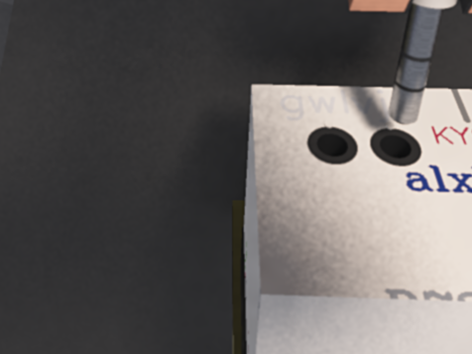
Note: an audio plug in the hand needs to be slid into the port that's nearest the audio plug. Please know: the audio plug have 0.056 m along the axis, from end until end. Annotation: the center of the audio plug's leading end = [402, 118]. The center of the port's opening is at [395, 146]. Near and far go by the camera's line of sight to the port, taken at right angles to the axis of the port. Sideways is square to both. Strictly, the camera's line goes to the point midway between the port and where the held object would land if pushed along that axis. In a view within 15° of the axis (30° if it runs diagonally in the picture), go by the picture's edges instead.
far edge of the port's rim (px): [398, 136]
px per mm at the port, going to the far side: 3.2
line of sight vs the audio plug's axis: 55°
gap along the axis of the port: 9.2 mm
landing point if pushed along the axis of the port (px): [395, 147]
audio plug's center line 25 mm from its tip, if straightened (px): [423, 27]
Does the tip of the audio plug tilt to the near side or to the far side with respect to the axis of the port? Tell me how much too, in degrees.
near side, 8°
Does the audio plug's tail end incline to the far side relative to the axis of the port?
yes
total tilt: 8°
